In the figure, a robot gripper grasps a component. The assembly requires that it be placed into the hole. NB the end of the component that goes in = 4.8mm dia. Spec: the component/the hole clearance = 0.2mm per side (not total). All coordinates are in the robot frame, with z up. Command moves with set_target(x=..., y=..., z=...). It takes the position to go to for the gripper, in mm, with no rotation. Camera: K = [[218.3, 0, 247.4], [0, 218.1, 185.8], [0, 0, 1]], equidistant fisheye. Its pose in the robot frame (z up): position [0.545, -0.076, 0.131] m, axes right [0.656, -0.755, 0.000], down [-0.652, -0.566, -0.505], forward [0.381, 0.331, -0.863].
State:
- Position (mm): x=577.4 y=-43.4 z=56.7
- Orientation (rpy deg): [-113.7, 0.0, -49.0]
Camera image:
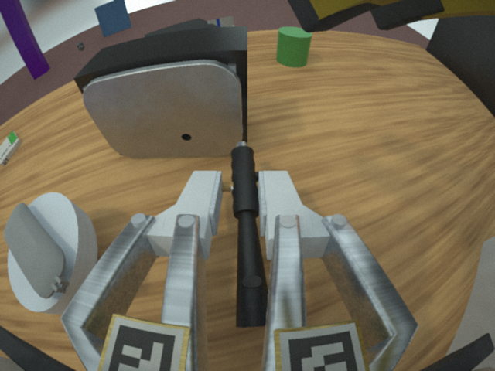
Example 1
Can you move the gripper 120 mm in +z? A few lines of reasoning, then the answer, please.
Now at x=577.4 y=-43.4 z=56.7
Move by x=0.0 y=0.0 z=120.0
x: 577.4 + 0.0 = 577.4
y: -43.4 + 0.0 = -43.4
z: 56.7 + 120.0 = 176.7
Answer: set_target(x=577.4, y=-43.4, z=176.7)
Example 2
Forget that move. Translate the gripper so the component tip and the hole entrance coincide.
set_target(x=565.1, y=-16.8, z=53.9)
